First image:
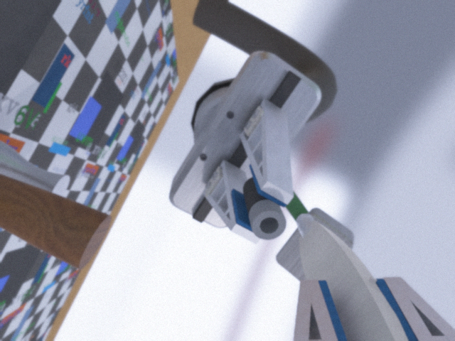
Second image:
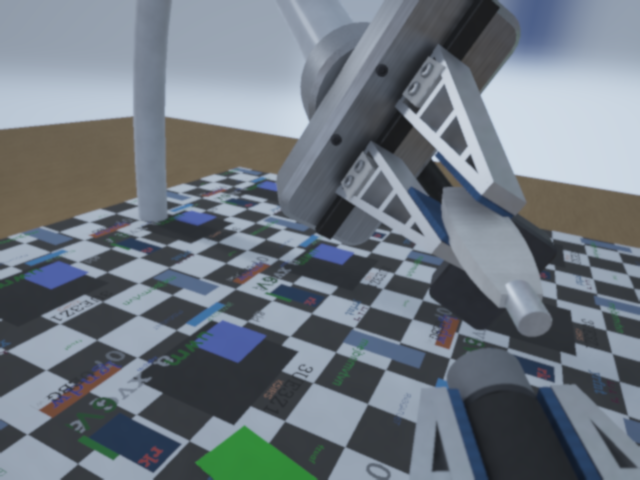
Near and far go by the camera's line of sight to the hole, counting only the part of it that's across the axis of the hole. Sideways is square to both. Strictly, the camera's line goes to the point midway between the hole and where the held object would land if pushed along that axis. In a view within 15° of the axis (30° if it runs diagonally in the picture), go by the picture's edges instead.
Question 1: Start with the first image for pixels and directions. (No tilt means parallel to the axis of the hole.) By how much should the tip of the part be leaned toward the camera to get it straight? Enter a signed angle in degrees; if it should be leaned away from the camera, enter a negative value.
3°
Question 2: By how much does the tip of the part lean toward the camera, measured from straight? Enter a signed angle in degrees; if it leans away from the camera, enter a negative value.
-3°
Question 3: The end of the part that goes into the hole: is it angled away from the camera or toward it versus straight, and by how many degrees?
Away from the camera, 3°
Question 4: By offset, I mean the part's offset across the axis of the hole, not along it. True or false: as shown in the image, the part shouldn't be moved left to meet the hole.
False
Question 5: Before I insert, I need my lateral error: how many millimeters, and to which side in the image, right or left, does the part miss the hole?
14 mm, right
